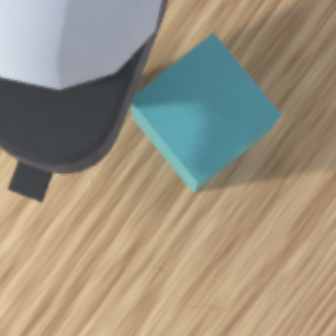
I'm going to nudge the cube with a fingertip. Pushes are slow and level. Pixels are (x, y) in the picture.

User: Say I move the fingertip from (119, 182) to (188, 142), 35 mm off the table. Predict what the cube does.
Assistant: It slides, and turns counterclockwise by about 10° (seen from above).
